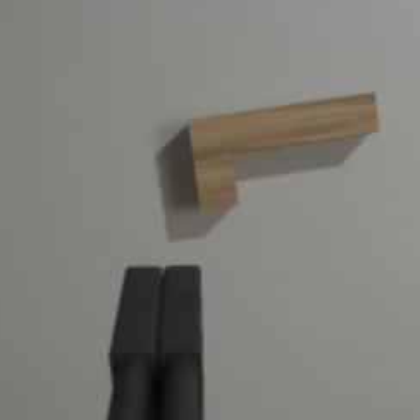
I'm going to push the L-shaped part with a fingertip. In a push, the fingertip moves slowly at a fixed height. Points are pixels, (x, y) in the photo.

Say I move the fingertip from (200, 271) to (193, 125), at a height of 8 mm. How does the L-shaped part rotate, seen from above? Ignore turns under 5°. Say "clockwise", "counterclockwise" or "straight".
clockwise
